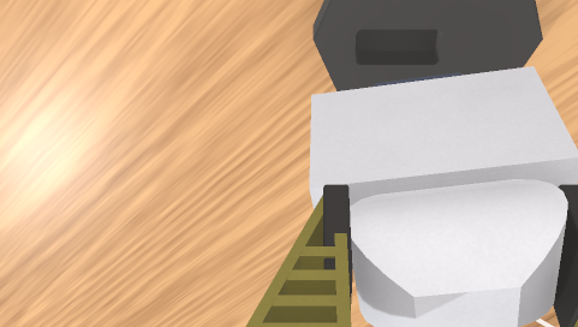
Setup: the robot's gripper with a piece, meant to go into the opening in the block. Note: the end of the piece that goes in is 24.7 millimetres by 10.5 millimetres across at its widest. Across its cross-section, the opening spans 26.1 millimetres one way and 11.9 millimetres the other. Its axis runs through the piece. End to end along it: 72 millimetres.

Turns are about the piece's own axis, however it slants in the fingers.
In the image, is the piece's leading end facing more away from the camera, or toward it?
away

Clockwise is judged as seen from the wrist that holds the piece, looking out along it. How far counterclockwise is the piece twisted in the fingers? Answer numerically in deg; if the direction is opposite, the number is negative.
8.5
